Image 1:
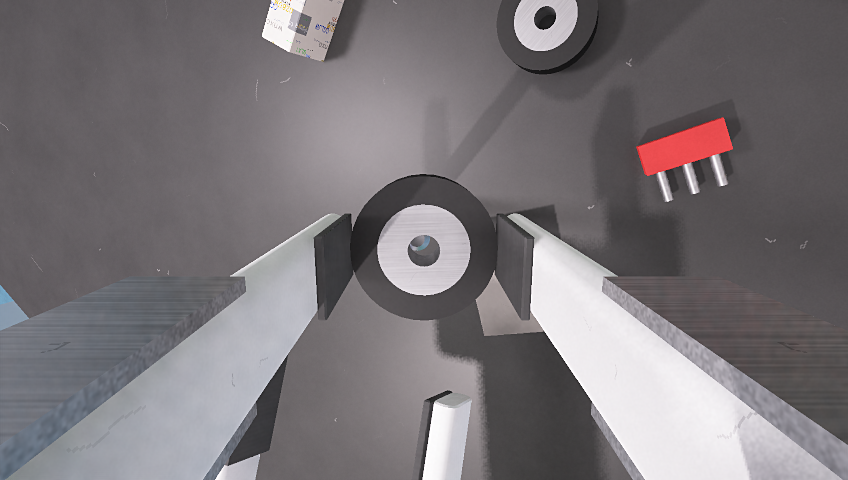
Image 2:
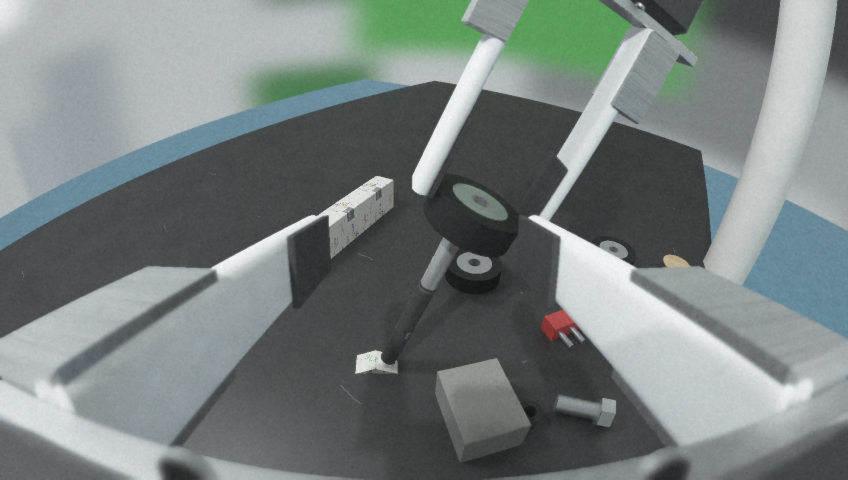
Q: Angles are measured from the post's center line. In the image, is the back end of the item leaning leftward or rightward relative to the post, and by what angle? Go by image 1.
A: Rightward, 2°
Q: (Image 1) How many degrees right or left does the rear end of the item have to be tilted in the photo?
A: 2° left.
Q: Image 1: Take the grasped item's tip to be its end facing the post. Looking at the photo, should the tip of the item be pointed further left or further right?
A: It should be pointed further right.
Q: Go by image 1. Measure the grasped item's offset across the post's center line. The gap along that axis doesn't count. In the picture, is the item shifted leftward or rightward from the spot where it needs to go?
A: It's shifted rightward.
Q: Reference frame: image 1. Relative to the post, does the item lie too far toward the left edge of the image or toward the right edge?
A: It lies too far toward the right edge.
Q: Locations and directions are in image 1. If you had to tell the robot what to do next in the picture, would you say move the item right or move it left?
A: I'd say move it left.
